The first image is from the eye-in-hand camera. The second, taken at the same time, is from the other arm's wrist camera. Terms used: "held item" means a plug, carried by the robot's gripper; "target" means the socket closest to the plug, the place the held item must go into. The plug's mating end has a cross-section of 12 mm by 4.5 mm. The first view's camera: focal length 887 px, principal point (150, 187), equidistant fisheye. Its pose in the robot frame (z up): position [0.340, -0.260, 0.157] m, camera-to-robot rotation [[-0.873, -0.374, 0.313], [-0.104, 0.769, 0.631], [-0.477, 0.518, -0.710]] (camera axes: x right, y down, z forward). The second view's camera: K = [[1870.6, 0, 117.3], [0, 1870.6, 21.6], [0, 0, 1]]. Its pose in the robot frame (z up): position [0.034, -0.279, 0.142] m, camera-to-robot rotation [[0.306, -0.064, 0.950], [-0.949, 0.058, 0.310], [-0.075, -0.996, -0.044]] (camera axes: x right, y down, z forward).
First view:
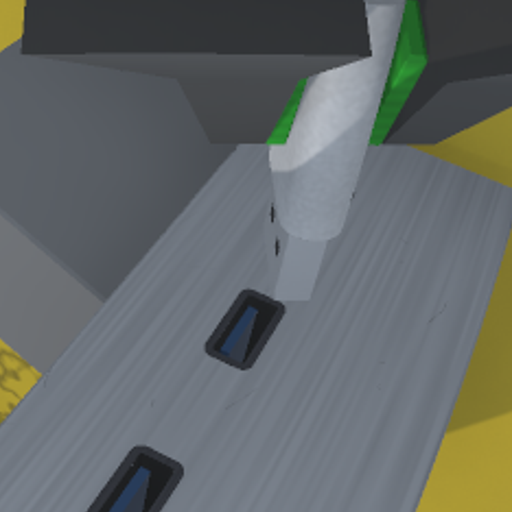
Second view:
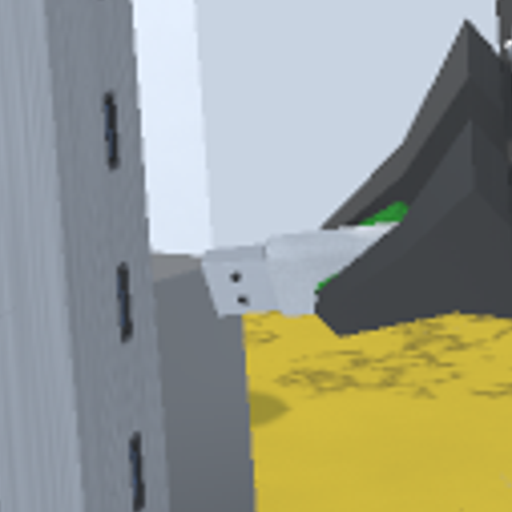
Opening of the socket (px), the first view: (246, 328)
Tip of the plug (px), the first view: (285, 263)
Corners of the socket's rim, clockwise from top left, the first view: (248, 294), (278, 307), (243, 364), (211, 349)
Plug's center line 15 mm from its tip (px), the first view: (309, 171)
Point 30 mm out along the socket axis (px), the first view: (291, 156)
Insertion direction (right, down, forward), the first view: [-0.10, 0.77, 0.63]
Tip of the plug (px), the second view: (210, 283)
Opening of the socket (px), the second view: (124, 302)
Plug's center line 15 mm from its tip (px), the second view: (291, 275)
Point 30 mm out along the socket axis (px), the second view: (283, 300)
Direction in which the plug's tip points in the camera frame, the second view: [-0.94, 0.14, 0.31]
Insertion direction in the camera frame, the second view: [-0.95, 0.06, 0.31]
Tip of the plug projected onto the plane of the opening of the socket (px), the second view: (116, 284)
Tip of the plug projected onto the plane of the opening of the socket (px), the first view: (257, 357)
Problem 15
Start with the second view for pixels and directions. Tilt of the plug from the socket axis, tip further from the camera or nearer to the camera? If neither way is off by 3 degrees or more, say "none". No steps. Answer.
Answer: none
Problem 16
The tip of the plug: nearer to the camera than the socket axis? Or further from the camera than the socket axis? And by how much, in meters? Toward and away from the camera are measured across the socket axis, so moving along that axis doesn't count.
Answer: 0.004 m nearer
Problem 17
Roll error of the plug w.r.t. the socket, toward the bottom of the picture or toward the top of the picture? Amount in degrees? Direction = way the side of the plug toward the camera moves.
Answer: 29 degrees down
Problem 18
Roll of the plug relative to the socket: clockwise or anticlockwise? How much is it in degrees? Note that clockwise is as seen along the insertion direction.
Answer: 29 degrees anticlockwise
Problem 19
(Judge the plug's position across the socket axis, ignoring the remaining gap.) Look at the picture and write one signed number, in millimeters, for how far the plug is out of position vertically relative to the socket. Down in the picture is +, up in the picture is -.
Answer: -3 mm
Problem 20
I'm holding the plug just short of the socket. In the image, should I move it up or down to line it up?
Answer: down
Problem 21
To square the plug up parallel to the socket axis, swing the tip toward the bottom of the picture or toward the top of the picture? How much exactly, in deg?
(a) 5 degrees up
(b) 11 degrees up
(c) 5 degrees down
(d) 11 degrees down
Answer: a
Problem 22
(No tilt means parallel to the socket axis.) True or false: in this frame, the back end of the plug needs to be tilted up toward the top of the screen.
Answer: False
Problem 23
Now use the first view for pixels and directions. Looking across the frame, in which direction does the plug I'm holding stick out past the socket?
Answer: To the right.
